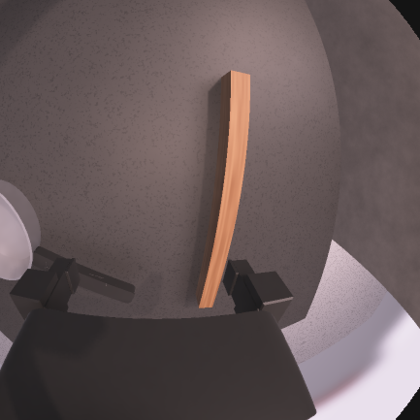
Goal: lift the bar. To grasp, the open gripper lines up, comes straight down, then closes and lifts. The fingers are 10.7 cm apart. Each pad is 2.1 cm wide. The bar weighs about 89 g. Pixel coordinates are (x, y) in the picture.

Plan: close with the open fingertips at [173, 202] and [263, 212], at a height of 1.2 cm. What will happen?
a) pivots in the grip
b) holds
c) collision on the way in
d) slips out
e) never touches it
b
